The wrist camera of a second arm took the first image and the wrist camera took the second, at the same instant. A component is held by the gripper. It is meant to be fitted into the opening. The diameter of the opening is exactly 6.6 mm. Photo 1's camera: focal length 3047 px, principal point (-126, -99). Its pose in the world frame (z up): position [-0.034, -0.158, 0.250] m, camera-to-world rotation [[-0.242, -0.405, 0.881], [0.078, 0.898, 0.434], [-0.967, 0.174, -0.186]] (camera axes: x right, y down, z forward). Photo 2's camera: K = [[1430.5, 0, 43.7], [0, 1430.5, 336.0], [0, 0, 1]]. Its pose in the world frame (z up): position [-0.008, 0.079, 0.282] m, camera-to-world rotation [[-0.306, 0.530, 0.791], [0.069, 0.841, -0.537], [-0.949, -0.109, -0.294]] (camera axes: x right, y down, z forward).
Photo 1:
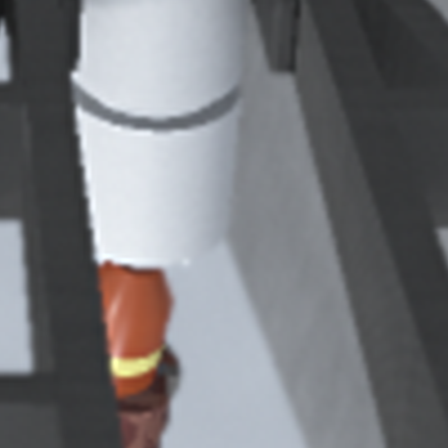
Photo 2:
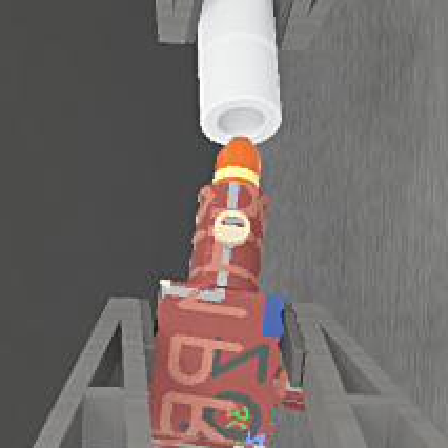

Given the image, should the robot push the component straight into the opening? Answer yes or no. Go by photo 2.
No. Swing the component's tail end 9 degrees right and 5 degrees to the near side, pivoting on its leading end. Then slide it straight in.
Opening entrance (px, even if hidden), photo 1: (142, 220)
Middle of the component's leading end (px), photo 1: (137, 259)
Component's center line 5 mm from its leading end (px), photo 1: (123, 315)
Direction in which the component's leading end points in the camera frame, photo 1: [0.14, -0.81, -0.57]
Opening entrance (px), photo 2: (241, 123)
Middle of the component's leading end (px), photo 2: (241, 141)
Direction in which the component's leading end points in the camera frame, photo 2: [0.16, -0.90, 0.40]
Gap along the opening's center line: 3 mm
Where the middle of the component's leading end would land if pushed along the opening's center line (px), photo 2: (240, 123)
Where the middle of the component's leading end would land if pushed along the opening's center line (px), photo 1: (140, 219)

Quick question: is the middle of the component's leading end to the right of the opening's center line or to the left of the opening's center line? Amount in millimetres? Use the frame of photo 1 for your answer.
0 mm
